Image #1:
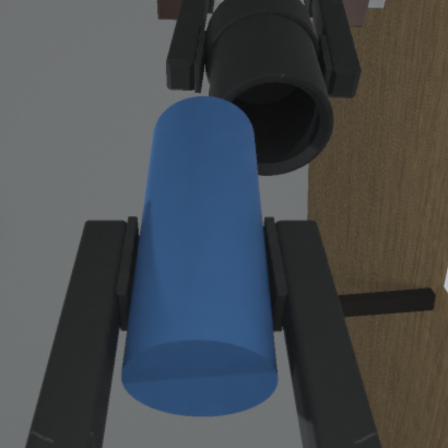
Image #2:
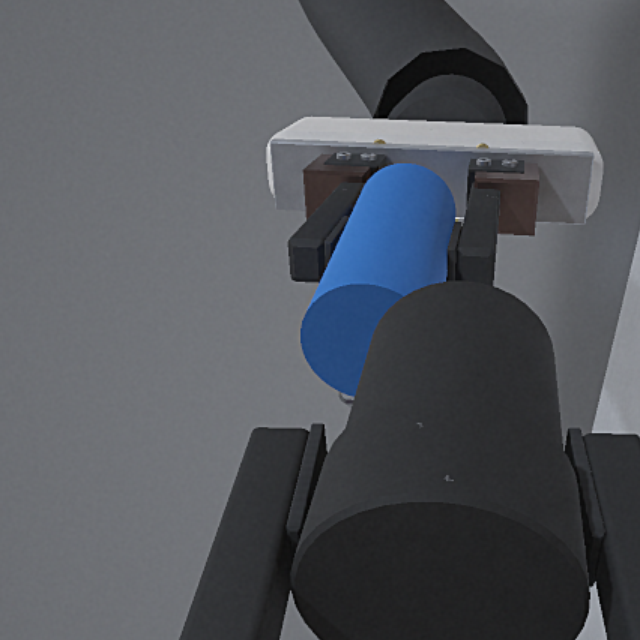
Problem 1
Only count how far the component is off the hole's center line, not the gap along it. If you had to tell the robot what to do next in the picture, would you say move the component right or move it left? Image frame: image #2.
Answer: I'd say move it right.
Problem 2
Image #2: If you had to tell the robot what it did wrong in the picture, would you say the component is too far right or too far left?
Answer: I'd say it's too far left.
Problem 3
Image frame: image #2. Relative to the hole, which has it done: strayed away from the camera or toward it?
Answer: away
